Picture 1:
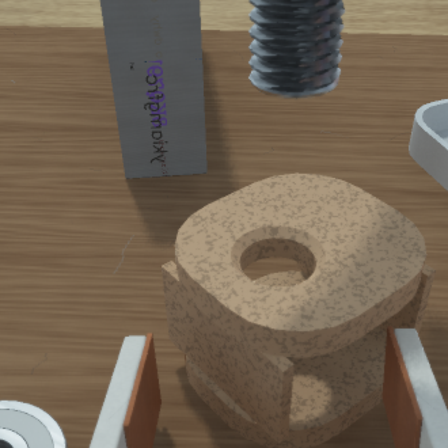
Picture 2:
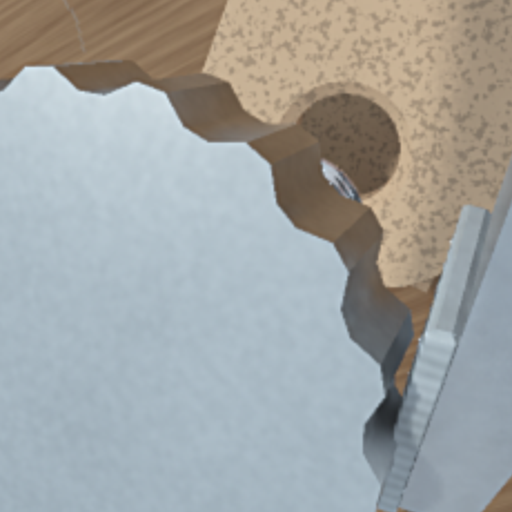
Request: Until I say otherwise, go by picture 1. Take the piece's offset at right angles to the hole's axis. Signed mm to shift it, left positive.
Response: 1 mm

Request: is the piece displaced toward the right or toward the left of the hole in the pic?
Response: toward the right

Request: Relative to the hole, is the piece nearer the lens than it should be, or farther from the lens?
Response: Nearer

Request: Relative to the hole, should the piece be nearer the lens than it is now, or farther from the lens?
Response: Farther

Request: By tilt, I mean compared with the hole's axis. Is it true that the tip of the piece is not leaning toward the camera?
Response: No
